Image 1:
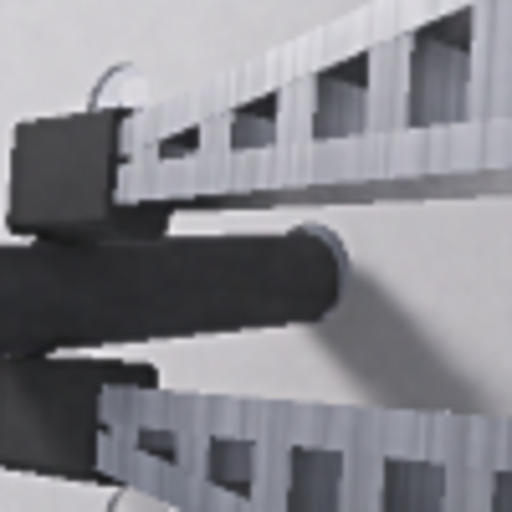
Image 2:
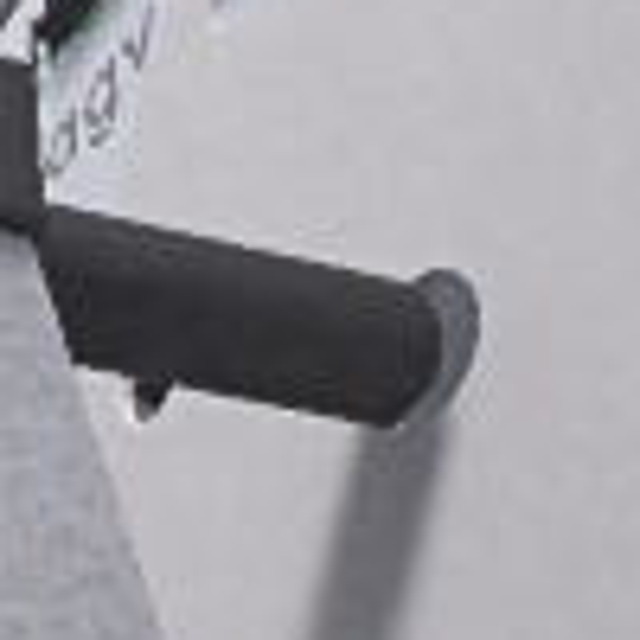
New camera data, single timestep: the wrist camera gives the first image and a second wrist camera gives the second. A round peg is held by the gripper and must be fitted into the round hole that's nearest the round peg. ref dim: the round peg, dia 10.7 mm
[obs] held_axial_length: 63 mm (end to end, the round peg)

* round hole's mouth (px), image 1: [305, 274]
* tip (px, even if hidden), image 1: [308, 277]
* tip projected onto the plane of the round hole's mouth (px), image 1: [312, 277]
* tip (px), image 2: [412, 358]
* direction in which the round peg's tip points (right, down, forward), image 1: [0.79, -0.06, 0.61]
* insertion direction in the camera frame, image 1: [0.79, 0.09, 0.61]

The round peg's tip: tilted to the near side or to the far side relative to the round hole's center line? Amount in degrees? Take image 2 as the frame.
6 degrees to the near side
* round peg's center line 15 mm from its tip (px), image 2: [220, 318]
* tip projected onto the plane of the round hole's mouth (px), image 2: [420, 361]
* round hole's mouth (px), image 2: [421, 347]
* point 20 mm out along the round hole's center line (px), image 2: [187, 265]
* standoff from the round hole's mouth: 0.8 mm

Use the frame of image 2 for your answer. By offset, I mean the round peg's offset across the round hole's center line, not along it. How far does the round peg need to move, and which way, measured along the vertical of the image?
1.0 mm toward the top

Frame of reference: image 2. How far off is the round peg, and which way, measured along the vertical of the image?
1.0 mm toward the bottom

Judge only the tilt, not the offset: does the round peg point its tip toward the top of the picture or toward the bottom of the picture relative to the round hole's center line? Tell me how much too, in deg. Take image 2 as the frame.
7 degrees up

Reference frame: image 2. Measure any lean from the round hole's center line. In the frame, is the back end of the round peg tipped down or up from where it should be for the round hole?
down

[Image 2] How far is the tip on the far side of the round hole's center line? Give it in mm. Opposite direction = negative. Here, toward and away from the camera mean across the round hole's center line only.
-0.5

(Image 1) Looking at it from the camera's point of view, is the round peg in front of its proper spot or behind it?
front

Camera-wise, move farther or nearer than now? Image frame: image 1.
Farther
